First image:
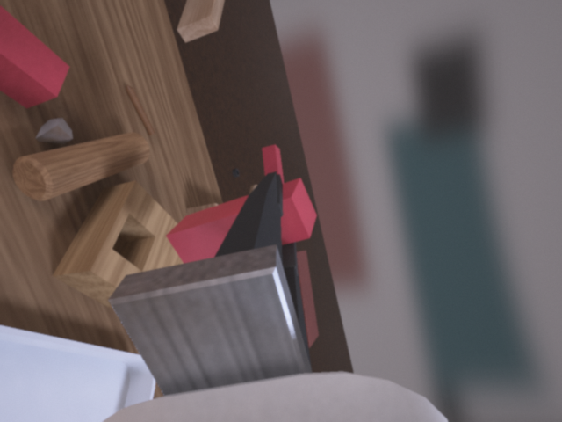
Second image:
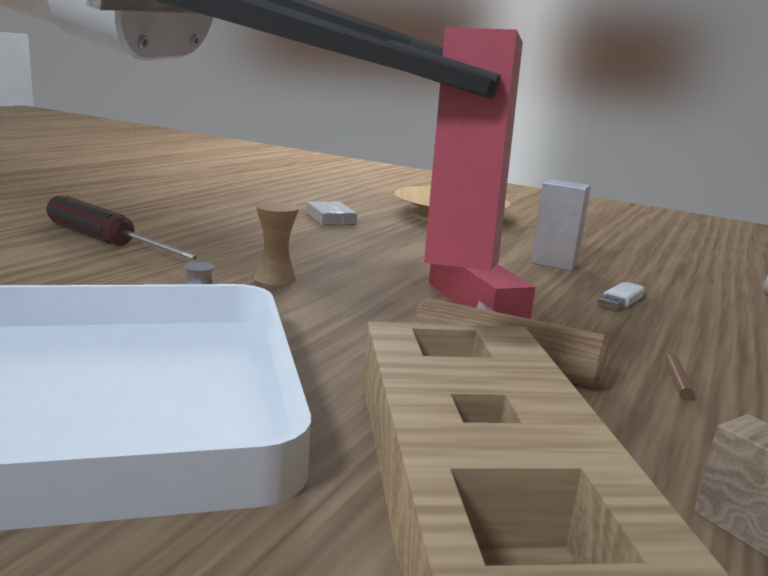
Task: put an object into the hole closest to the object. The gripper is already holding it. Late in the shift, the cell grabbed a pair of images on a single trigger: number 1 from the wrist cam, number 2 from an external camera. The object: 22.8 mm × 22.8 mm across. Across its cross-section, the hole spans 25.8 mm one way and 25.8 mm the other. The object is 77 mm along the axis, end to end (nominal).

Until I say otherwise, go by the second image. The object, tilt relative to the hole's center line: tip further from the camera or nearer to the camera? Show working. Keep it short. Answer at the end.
If it were straight, the object would be seen about 74° from end-on
It's seen about 82° from end-on
Its back end leans 82 - 74 = 8° further from the camera, so its tip points nearer to the camera
=> Nearer
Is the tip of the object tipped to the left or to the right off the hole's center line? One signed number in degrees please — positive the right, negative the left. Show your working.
Tip at (462, 262)
50 mm back along its center line: (477, 117)
If it were straight, that would be at (480, 117)
The difference has a component of 3.1 px to the left
At about 3.01 px/mm, that's 3.1 / 3.01 = 1.0 mm
Its back end leans asin(1.0 / 50) = 1° that way, so its tip points to the right
=> 1
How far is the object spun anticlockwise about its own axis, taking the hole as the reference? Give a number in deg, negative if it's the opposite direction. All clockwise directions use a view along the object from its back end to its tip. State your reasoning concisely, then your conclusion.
Across its tip, its midline runs from (430, 258) to (494, 266)
Matched to the hole, that would run from (430, 260) to (493, 264)
So it's rolled about 23° clockwise
=> -23
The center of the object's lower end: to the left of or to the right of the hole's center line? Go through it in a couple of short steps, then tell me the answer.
Tip at (462, 262), hole at (450, 342)
Gap along the axis ≈ 33.1 mm
Pushed straight in, it lands at (451, 348)
Its miss has a component of 1.8 px to the right
Scale that way ≈ 2.7 px/mm
Offset = 1.8 / 2.7 = 0.7 mm
=> Right
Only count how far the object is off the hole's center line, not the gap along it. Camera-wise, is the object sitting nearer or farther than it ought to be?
nearer
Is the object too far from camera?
No
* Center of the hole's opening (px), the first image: (135, 242)
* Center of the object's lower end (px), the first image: (186, 241)
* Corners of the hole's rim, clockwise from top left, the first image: (129, 213), (155, 236), (142, 271), (111, 248)
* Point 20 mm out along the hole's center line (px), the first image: (162, 237)
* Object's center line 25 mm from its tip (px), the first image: (220, 231)
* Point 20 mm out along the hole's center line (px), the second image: (456, 292)
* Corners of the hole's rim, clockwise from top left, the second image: (411, 328), (475, 330), (493, 357), (423, 355)
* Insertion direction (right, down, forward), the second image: [-0.08, 0.94, 0.32]
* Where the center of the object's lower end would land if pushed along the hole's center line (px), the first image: (141, 248)
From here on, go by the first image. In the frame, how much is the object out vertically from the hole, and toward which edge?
4.3 mm, toward the bottom edge
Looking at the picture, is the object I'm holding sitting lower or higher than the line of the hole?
lower
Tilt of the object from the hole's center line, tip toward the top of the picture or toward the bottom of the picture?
Down
